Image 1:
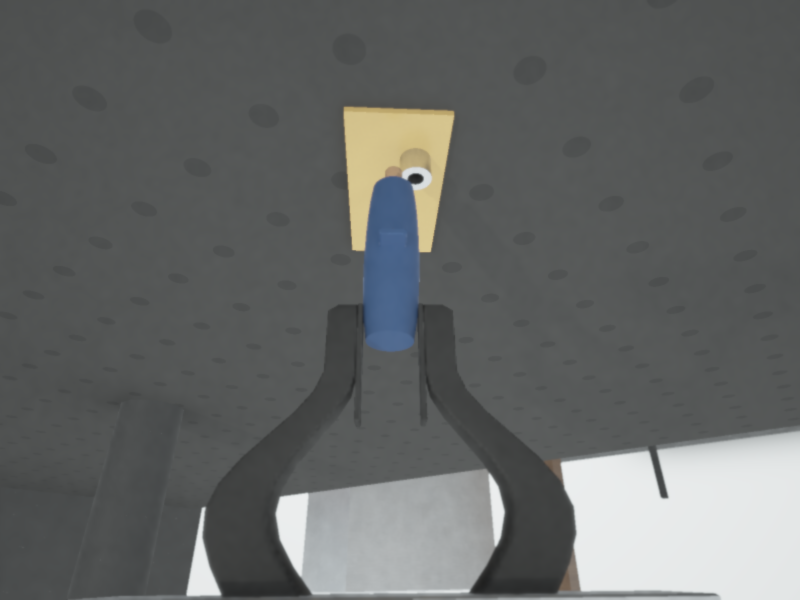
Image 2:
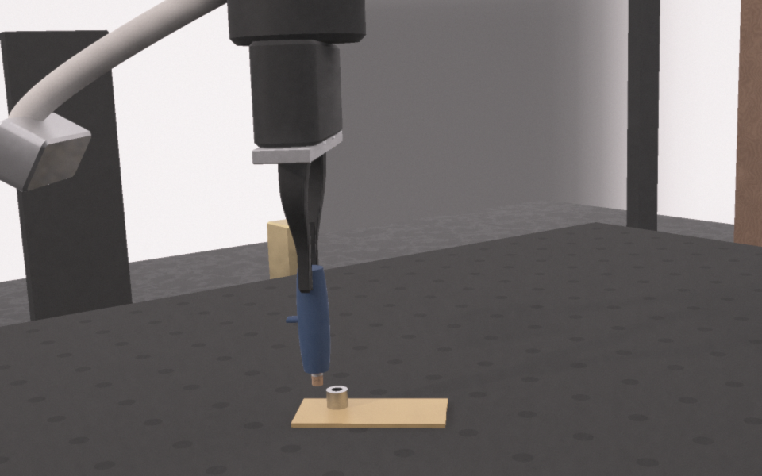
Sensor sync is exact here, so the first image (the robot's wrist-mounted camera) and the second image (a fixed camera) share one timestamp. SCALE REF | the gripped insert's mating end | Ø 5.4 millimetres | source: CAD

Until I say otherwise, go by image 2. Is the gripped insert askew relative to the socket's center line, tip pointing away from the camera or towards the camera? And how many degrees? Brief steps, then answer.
If it were straight, the gripped insert would be seen about 71° from end-on
It's seen about 71° from end-on
Its tail end leans 71 - 71 = 0°
Answer: 0 degrees
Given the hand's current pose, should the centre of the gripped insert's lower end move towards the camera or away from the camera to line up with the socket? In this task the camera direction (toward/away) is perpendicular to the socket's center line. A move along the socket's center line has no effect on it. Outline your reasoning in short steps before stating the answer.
Image 2: tip at [317, 384], socket at [336, 389]
Image 1: tip at [393, 172], socket at [415, 178]
Let g be the gap along the axis, d the offset away from image 2's camera, and s the offset to the right in image 2
s ≈ -9.2 mm
In image 2 it looks 2.8 mm out along the axis: 0.94 g + 0.33 d = 2.8
In image 1 it looks -6.7 mm across the axis (right is positive): 1.0 d + 0.08 s = -6.7
Solving: g = 5.1 mm, d = -6.0 mm
Answer: away
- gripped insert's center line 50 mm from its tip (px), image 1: [390, 314]
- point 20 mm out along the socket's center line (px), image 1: [416, 227]
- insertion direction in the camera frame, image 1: [0.00, -0.87, 0.49]
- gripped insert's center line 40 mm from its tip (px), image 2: [312, 304]
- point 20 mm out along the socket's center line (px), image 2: [335, 350]
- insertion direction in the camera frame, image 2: [0.04, 0.98, 0.18]
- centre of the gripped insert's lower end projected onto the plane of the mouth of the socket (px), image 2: [318, 394]
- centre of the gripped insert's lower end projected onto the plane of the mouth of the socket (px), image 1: [393, 160]
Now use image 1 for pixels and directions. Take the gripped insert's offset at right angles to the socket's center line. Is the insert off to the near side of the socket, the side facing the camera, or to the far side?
near
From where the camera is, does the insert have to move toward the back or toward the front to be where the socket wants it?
back
